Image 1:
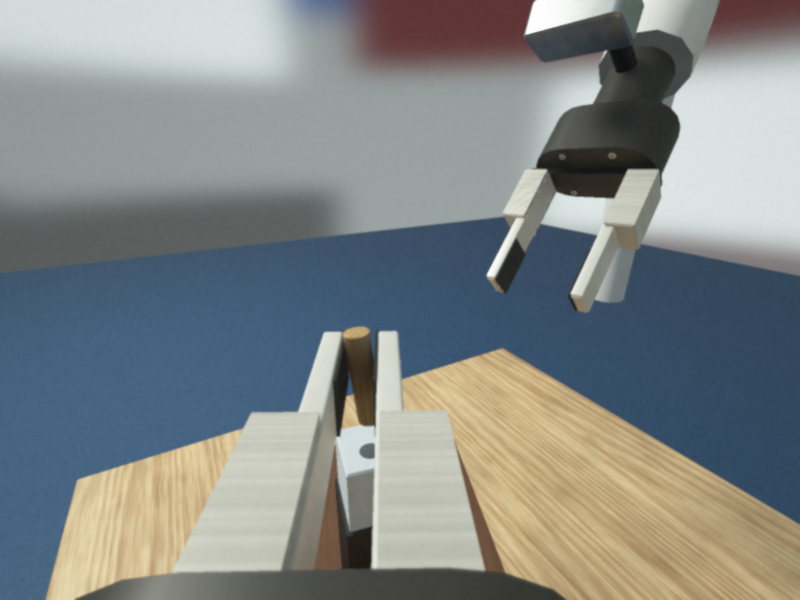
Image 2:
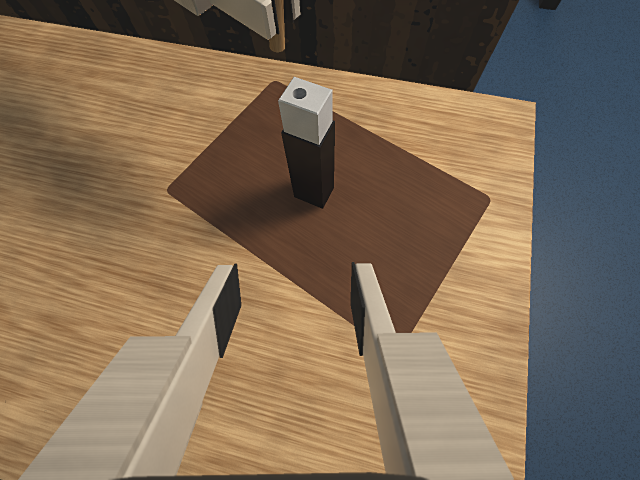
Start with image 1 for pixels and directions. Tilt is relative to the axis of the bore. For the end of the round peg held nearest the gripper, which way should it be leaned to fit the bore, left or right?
right
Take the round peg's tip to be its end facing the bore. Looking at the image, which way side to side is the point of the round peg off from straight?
Right
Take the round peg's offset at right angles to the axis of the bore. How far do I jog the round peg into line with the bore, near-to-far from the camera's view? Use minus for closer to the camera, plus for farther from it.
+15.2 mm
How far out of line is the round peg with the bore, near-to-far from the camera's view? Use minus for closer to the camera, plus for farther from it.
-15.2 mm
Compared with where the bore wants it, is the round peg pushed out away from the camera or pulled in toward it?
Pulled in
